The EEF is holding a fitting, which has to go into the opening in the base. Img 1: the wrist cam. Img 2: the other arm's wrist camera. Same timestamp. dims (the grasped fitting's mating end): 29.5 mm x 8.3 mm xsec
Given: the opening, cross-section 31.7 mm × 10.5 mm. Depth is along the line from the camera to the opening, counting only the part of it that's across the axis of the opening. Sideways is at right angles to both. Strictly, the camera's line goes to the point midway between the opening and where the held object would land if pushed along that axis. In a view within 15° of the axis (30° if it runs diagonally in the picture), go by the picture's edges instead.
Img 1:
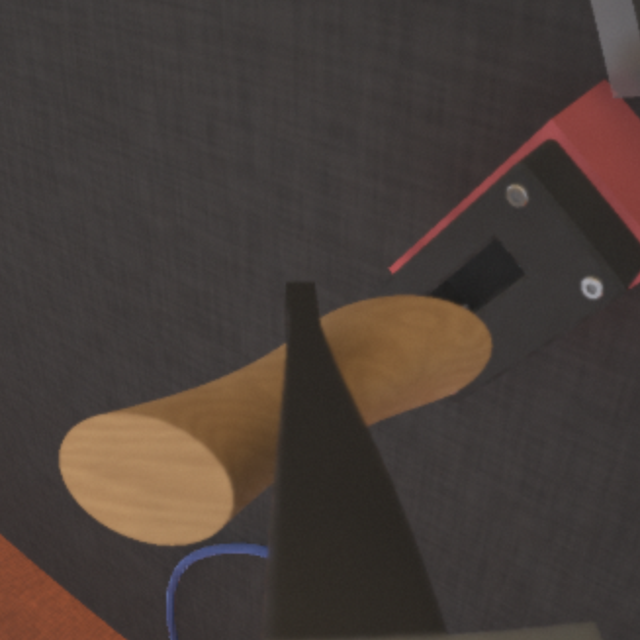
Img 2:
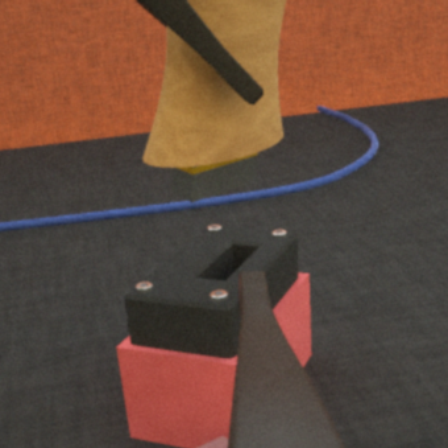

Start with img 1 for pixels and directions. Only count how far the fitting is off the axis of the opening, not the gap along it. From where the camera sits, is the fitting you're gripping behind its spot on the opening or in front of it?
In front
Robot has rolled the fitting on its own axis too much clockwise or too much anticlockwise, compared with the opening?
clockwise
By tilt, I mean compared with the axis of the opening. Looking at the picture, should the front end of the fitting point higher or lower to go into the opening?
higher
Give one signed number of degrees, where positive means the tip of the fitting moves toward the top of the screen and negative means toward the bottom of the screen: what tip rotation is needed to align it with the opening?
10
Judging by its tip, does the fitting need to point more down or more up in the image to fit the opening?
up
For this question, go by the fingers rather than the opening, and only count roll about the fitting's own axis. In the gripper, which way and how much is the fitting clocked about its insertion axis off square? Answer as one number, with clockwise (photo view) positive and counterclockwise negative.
-29°
